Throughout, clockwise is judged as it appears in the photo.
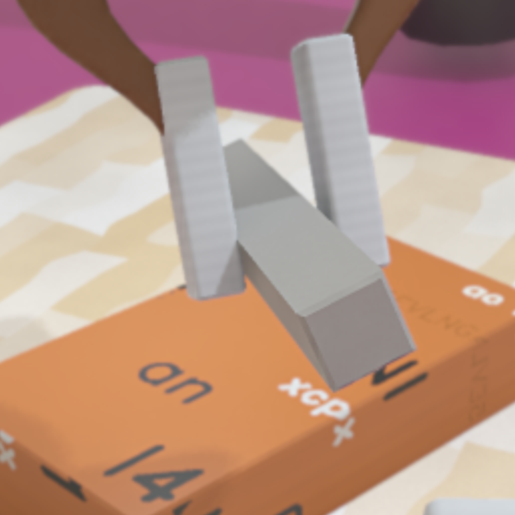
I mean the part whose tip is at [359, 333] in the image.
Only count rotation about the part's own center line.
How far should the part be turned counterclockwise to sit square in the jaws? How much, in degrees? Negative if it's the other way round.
-17.4

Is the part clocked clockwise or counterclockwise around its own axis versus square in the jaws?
Counterclockwise
